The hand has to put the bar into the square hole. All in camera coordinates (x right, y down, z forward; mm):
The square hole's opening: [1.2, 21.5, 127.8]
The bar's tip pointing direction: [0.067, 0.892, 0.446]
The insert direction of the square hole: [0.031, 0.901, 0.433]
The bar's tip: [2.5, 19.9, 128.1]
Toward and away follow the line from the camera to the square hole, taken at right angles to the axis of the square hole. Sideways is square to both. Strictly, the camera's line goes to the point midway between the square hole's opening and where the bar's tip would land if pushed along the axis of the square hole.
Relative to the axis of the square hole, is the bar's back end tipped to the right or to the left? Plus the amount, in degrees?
2.0 deg left
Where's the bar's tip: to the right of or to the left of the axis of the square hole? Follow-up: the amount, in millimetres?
1 mm right
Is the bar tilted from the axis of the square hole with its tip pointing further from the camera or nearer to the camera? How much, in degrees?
0.9 deg further
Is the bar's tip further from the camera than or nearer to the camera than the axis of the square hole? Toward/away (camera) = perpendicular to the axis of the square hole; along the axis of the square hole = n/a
further
